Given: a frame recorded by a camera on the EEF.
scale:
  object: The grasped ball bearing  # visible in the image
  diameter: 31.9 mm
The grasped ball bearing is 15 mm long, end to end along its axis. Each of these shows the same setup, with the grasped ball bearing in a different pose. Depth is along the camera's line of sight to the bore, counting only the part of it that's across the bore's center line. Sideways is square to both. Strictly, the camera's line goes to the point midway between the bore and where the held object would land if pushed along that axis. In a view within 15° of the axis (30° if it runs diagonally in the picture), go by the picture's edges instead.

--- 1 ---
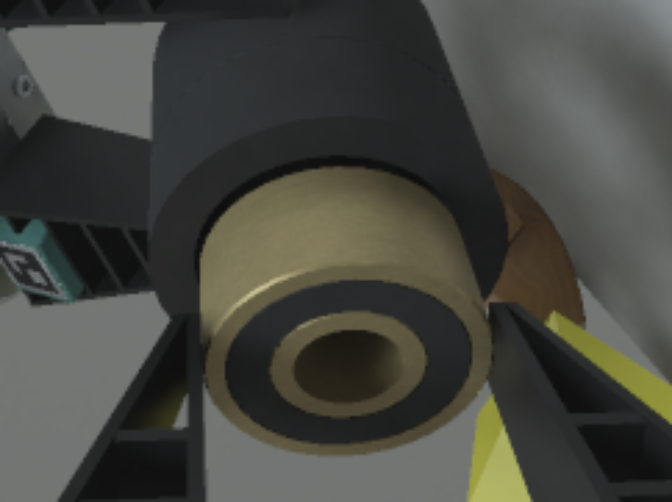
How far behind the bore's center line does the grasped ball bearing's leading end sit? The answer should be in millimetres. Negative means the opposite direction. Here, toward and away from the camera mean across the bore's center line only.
-0.2
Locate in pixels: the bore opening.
[327, 258]
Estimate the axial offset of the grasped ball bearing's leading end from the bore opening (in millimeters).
1.8

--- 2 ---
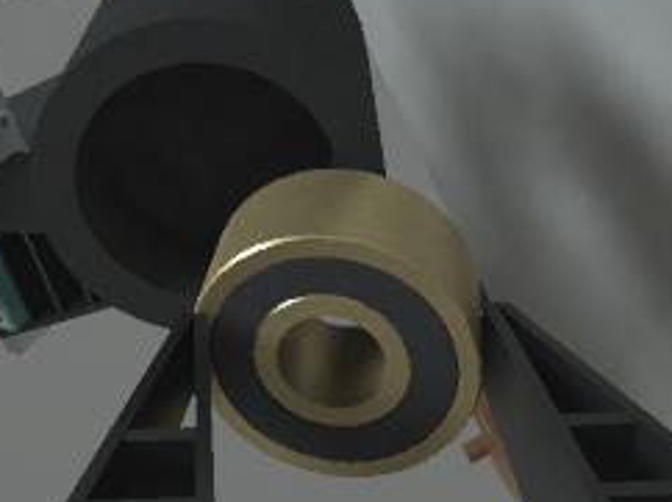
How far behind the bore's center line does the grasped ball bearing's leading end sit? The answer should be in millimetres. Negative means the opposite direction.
10.4
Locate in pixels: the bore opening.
[204, 185]
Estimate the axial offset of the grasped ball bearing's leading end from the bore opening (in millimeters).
3.7

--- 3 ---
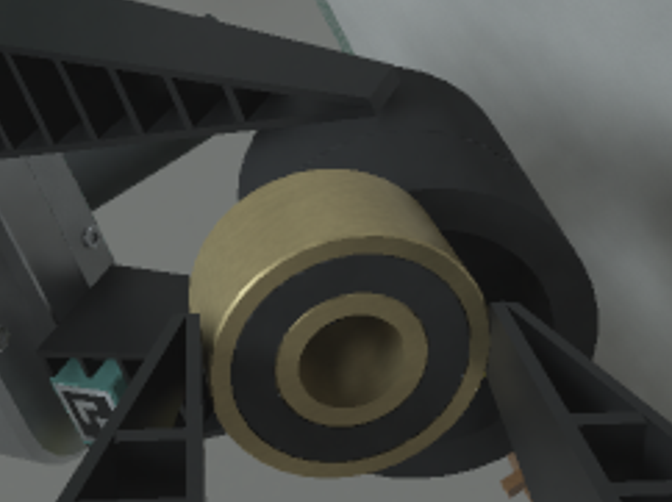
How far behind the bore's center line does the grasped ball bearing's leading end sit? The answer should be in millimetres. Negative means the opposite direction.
-13.9
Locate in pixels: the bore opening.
[425, 341]
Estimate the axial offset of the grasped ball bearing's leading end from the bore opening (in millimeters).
2.8

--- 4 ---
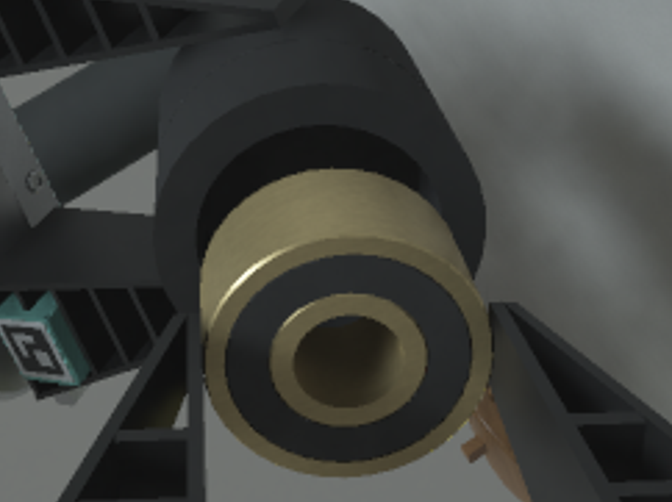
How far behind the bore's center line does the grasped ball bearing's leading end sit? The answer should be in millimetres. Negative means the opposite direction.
0.0
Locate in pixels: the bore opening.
[319, 237]
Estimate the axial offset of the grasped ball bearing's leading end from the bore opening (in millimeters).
11.2

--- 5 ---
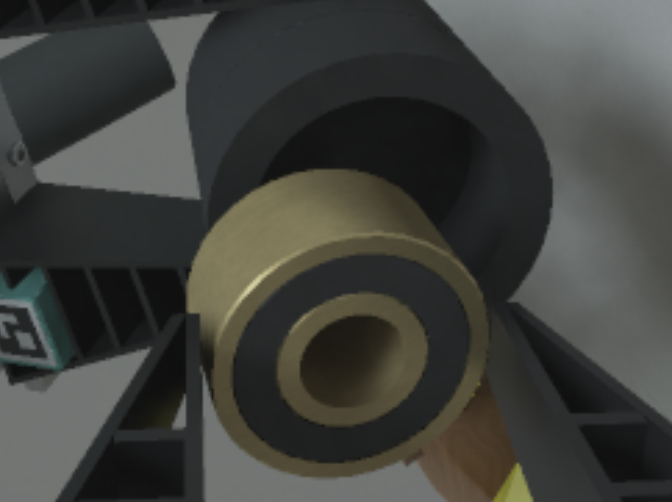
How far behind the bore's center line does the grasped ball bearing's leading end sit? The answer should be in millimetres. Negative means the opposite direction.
2.3
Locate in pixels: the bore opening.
[381, 216]
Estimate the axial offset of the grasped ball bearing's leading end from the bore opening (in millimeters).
5.6

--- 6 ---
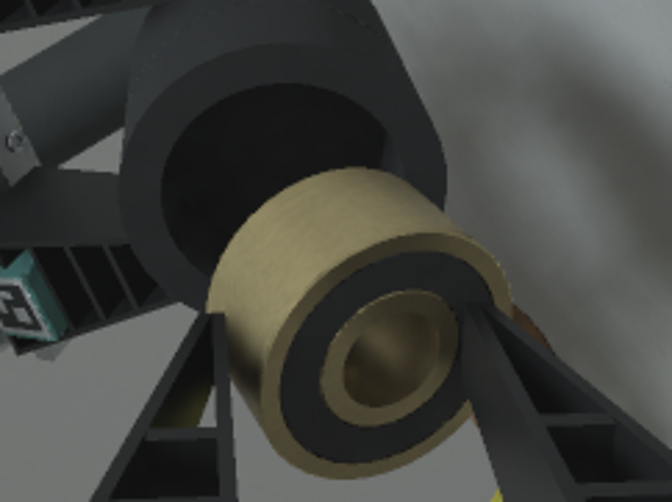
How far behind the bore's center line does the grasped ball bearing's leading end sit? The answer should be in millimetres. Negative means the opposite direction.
4.5
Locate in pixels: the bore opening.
[282, 194]
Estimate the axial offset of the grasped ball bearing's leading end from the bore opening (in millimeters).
15.6

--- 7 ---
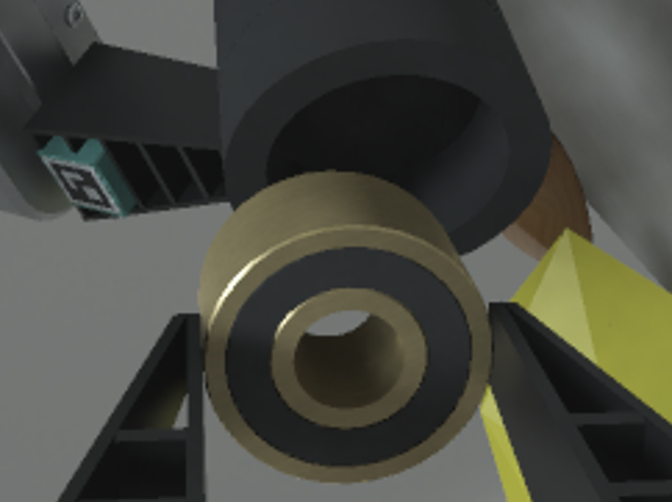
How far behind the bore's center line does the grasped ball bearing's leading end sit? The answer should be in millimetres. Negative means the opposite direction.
0.4
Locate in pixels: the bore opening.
[386, 168]
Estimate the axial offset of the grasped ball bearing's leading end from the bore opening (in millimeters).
18.5
